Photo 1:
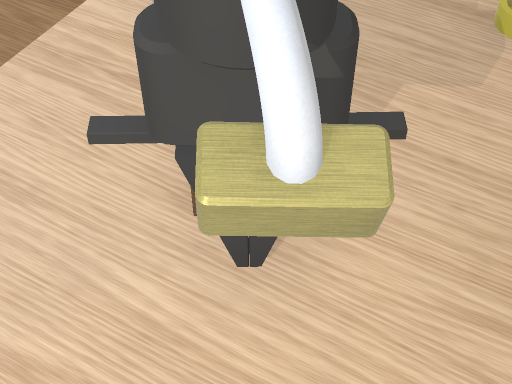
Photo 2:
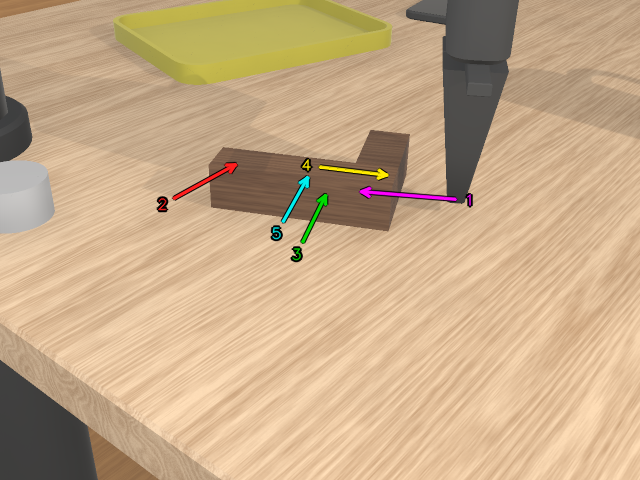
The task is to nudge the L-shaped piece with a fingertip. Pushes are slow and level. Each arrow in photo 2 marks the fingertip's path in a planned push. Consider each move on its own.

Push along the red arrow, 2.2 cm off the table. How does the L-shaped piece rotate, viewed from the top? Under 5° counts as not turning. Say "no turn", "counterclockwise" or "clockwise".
clockwise

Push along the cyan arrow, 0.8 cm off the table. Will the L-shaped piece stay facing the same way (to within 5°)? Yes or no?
No
